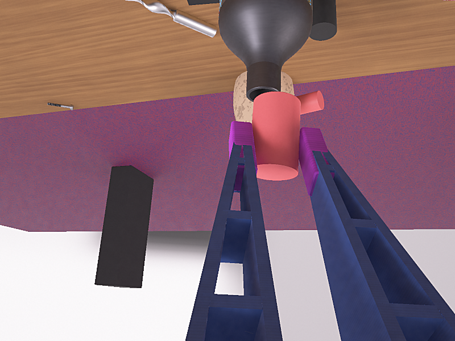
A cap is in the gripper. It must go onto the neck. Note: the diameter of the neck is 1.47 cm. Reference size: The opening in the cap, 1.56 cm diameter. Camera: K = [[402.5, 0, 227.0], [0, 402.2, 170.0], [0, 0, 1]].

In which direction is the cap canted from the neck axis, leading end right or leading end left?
right
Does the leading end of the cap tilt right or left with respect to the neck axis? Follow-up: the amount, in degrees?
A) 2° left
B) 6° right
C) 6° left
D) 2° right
D
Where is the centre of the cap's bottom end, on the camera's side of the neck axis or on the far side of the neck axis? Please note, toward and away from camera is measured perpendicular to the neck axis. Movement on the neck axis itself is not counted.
camera's side
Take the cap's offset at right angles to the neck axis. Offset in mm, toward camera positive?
10 mm
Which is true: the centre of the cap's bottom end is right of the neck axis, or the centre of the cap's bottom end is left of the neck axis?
right
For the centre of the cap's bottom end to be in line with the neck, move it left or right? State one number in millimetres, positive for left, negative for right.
6
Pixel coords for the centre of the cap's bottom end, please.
[277, 103]
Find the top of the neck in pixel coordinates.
[263, 95]
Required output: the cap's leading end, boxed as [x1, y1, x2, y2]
[253, 91, 300, 113]
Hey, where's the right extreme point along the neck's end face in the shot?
[280, 95]
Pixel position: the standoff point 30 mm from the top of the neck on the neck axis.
[261, 162]
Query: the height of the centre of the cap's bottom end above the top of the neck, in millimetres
9 mm
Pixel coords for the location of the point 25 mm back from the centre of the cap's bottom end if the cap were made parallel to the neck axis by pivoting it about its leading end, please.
[276, 162]
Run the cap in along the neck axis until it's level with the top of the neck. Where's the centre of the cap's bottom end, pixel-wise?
[277, 83]
